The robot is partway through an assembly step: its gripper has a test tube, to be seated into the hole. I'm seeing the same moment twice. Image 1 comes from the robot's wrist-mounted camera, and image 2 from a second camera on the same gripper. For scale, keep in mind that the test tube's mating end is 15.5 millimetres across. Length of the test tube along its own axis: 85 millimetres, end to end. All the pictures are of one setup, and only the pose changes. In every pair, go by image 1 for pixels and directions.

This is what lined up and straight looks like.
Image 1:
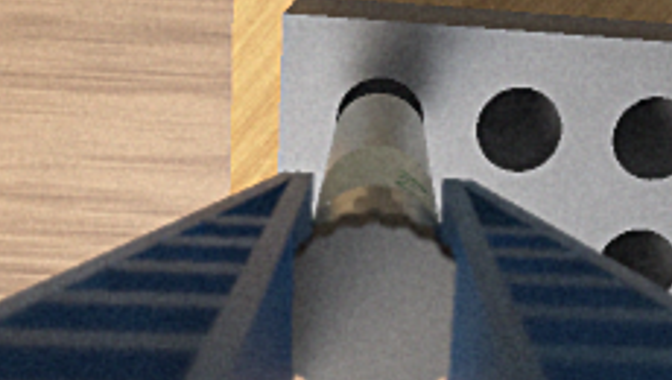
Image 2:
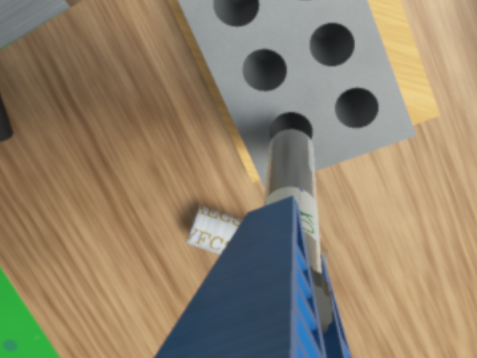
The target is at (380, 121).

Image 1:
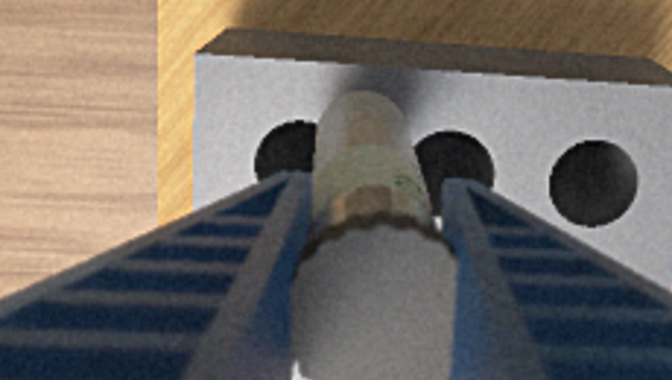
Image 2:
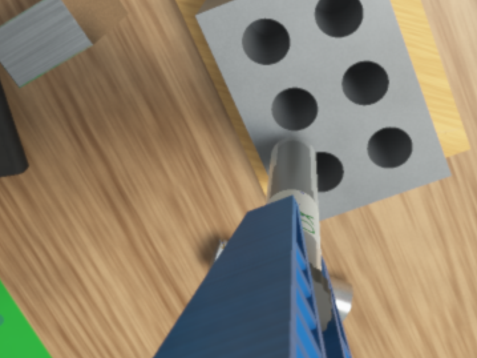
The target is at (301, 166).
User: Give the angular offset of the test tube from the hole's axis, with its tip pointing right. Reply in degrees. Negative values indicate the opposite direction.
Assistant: -2.6

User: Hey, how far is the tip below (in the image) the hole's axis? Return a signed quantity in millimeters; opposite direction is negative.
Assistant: -5.8

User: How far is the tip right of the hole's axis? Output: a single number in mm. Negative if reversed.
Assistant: 10.8

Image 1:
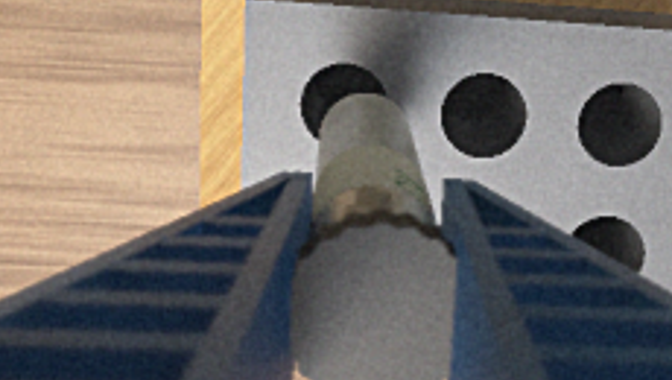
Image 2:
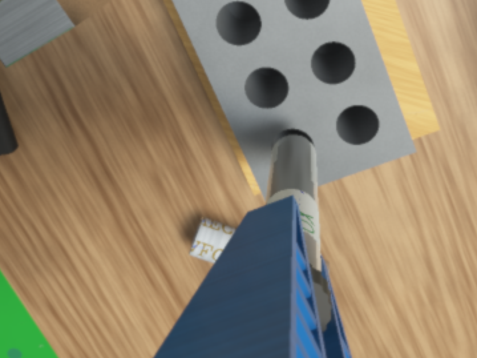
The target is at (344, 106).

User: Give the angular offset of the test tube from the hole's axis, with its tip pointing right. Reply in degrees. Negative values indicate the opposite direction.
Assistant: -2.1

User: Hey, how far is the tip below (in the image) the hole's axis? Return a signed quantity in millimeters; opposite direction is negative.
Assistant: 2.5

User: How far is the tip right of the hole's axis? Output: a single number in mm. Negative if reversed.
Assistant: 4.1

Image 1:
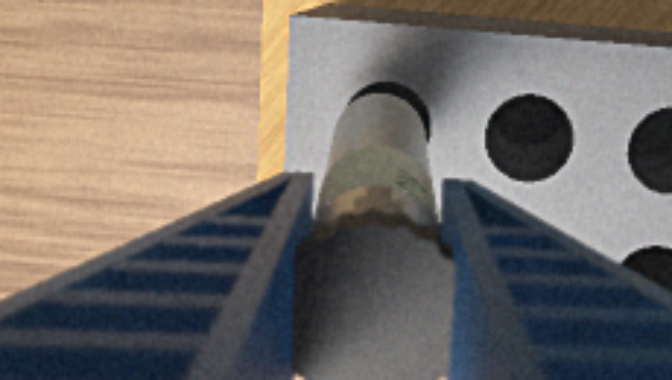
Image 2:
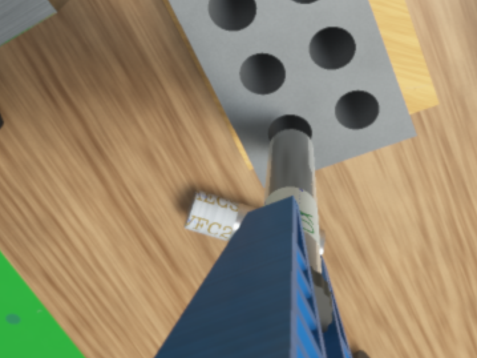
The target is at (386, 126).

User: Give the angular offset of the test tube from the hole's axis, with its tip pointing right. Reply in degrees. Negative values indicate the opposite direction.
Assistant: -6.8

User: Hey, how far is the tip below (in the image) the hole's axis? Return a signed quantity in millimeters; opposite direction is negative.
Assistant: 0.2

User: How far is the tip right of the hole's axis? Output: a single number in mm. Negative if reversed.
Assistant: 0.1

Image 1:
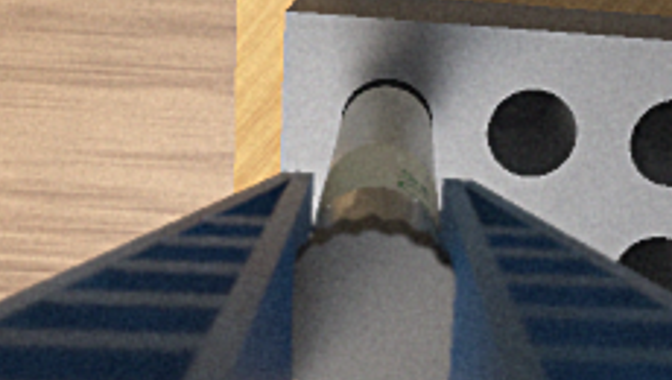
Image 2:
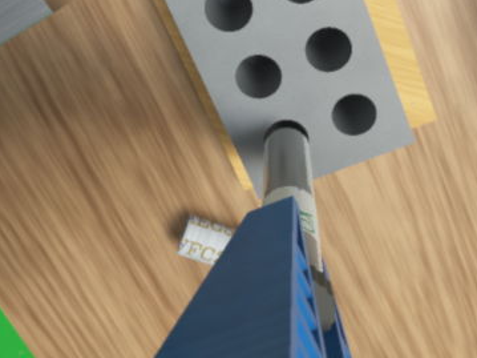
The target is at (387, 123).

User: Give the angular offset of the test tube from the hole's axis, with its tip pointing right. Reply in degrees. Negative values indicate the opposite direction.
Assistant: -0.1

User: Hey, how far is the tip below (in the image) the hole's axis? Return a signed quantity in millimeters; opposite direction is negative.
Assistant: -0.1

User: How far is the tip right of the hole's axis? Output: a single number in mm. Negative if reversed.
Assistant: 0.0
